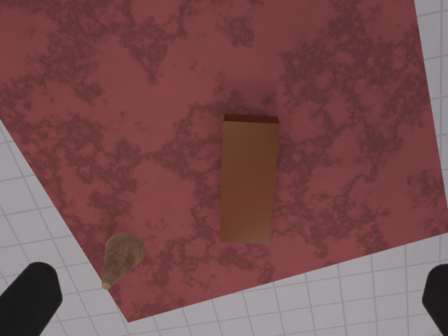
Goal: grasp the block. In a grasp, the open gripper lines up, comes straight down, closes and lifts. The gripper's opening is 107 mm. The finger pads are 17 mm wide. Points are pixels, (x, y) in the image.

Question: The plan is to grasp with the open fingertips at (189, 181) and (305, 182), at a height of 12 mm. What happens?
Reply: It's held firmly, and lifts cleanly.
